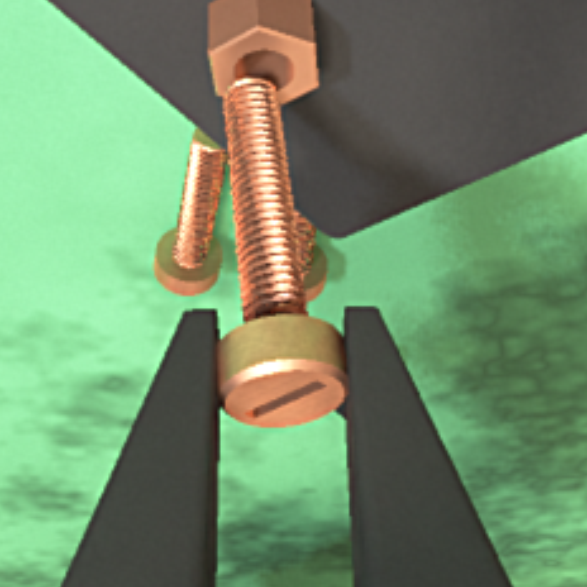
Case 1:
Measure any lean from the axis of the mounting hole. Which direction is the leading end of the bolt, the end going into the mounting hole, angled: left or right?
left
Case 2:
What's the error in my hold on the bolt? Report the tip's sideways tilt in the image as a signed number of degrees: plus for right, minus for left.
-4.1°
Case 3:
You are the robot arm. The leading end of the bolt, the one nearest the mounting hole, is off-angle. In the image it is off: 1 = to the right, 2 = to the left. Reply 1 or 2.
2
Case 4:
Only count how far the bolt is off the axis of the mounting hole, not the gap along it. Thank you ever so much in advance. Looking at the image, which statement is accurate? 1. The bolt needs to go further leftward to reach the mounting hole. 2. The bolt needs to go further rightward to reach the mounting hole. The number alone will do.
2
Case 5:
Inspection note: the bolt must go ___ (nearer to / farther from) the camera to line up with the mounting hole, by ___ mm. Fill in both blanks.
Nearer to, 4 mm
